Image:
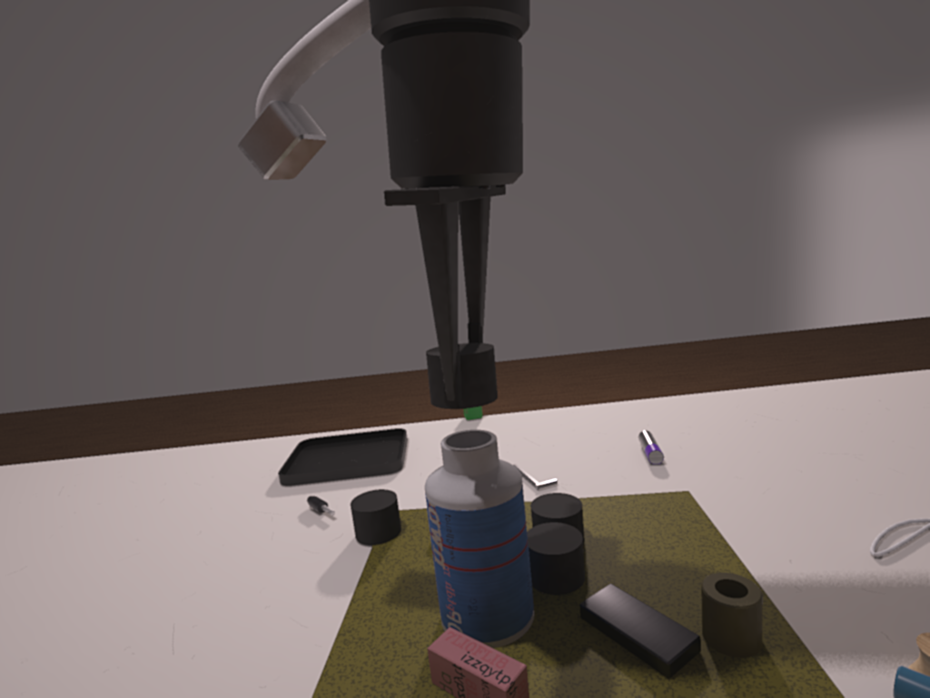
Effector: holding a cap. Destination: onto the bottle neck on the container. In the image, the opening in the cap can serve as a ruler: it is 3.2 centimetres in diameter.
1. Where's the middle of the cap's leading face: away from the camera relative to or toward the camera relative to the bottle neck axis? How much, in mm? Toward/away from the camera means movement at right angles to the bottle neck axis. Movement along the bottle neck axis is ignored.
Toward, 2 mm

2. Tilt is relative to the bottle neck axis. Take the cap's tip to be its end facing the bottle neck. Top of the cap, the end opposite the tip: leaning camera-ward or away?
Away

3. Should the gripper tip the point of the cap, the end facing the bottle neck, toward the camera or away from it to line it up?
Away from it
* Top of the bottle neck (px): [468, 439]
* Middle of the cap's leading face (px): [464, 399]
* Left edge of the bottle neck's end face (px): [441, 442]
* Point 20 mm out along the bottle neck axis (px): [464, 404]
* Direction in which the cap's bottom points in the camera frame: [0.08, 0.98, 0.17]
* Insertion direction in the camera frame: [0.10, 0.97, 0.20]
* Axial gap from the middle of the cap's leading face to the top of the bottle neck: 23 mm
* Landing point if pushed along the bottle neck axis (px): [468, 440]
